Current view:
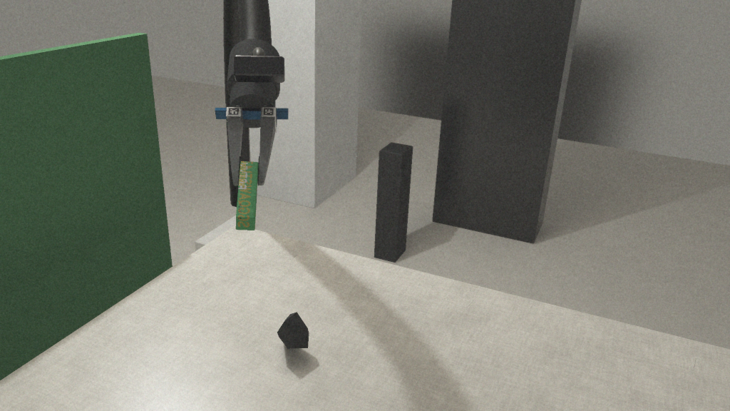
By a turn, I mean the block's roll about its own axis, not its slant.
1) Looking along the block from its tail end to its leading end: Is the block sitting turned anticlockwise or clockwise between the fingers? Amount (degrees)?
anticlockwise, 5°
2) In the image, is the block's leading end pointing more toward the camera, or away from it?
toward
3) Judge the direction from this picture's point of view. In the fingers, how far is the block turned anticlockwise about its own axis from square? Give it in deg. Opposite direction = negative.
-5
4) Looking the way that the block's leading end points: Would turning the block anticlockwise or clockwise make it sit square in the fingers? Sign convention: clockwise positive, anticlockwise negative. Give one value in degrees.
5
